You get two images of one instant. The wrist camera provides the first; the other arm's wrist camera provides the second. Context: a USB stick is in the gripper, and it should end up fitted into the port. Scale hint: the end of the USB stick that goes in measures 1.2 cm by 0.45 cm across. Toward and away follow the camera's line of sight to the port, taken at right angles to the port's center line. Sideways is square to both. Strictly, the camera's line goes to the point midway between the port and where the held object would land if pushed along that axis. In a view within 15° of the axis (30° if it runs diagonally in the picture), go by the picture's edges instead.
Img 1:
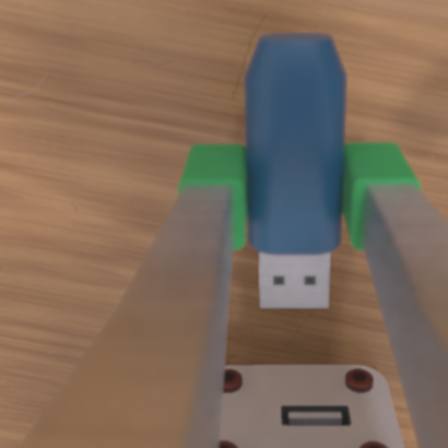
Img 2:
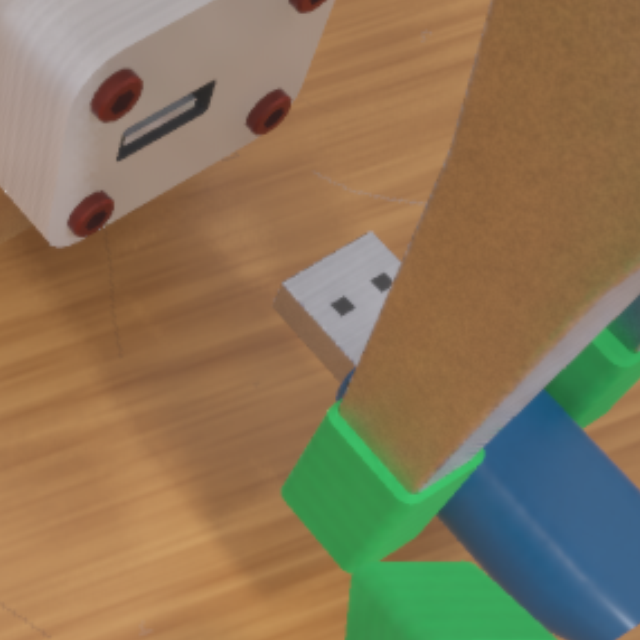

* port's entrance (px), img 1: (315, 415)
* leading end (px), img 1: (293, 301)
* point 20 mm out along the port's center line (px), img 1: (315, 323)
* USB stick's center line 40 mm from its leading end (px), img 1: (295, 81)
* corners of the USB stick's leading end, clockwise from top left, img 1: (259, 294), (326, 294), (328, 309), (259, 308)
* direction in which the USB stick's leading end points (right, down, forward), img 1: [0.03, 0.94, 0.34]
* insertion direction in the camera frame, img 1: [0.04, 0.94, 0.35]
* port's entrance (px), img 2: (166, 121)
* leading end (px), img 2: (320, 267)
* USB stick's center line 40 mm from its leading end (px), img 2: (590, 563)
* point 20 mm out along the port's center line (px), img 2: (288, 249)
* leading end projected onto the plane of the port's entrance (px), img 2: (186, 127)
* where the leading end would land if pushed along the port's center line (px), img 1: (294, 402)

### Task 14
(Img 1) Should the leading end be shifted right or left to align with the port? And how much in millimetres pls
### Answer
right, 3.8 mm

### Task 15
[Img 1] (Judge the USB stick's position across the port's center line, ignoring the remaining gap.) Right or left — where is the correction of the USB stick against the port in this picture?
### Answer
Right

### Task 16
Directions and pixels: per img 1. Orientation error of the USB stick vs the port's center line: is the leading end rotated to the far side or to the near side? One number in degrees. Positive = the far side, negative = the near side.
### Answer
-1

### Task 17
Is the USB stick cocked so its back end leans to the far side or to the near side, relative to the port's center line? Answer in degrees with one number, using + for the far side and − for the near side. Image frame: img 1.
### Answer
1

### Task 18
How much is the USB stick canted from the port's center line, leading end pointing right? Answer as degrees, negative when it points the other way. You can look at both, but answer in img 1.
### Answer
-1

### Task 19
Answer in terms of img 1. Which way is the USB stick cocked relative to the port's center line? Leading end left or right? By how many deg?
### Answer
left, 1°

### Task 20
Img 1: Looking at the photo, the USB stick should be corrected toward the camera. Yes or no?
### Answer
Yes

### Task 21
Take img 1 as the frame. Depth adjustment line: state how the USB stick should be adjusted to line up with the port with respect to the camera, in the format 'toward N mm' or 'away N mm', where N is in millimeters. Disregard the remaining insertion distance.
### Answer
toward 3.2 mm

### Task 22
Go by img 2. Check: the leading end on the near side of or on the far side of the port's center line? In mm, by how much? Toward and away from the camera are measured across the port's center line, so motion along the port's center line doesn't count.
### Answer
far side, 4.9 mm

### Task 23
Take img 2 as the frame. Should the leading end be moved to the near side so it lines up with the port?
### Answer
yes
